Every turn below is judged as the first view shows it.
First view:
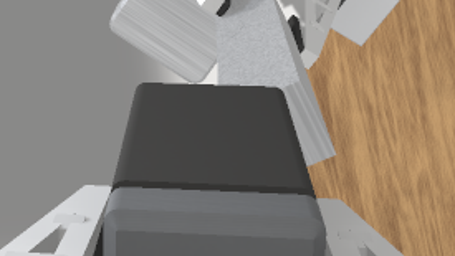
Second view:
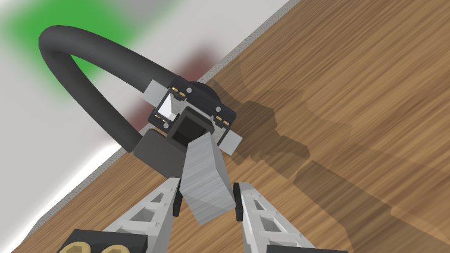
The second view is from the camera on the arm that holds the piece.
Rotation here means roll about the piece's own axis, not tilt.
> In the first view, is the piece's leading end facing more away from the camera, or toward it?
toward
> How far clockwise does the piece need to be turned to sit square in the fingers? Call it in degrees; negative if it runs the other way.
-31.9
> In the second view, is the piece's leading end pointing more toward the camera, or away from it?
away
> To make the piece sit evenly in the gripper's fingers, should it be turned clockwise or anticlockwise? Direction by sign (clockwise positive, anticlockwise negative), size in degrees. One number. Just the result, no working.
-31.9
